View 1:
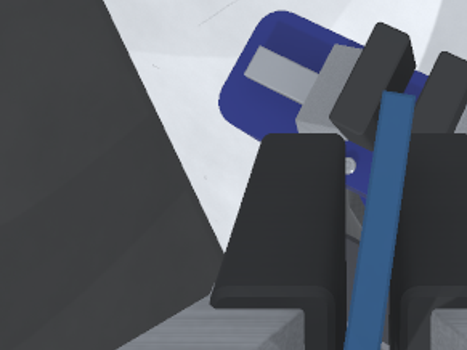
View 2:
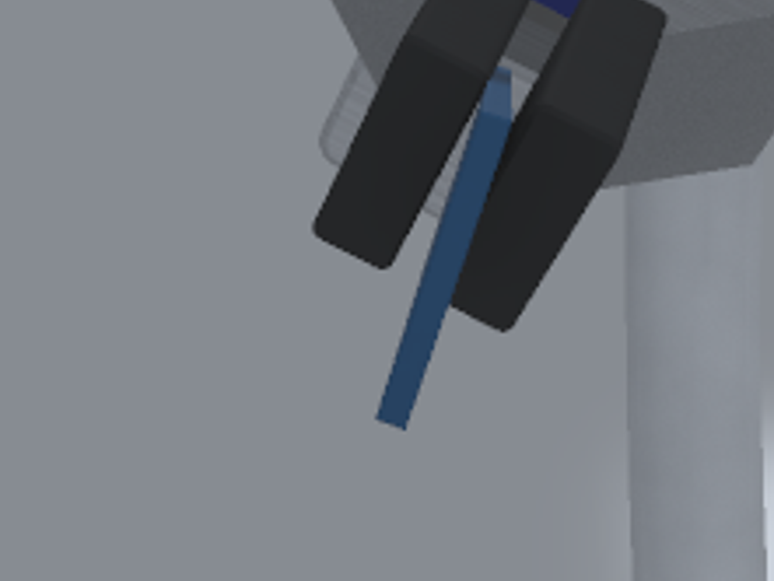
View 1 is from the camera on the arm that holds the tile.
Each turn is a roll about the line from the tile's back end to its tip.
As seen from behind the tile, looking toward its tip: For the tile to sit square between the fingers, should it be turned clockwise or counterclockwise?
counterclockwise
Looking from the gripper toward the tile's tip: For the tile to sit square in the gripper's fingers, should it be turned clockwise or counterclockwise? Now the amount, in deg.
counterclockwise, 9°
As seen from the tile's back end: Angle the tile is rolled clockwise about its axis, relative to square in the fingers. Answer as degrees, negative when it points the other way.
9
